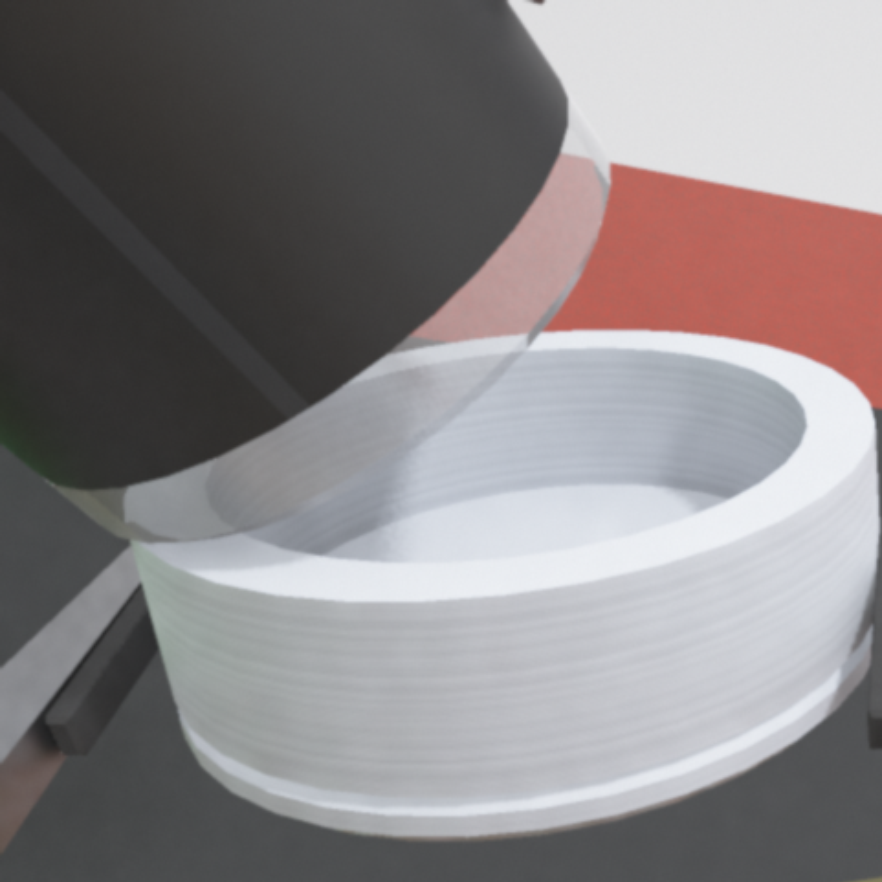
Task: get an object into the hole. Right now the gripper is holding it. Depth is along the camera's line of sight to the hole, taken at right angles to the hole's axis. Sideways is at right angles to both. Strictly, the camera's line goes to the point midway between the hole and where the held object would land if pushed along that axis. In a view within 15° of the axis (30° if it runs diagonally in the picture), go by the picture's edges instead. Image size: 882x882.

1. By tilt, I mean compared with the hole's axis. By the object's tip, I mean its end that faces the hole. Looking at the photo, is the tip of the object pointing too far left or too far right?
It's pointing too far right.

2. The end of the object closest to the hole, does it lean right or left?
It leans right.

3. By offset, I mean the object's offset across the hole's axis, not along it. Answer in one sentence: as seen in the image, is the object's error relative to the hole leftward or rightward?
Its error is leftward.

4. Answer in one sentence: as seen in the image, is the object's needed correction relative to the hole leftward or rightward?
Its needed correction is rightward.

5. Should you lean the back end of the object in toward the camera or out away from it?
away
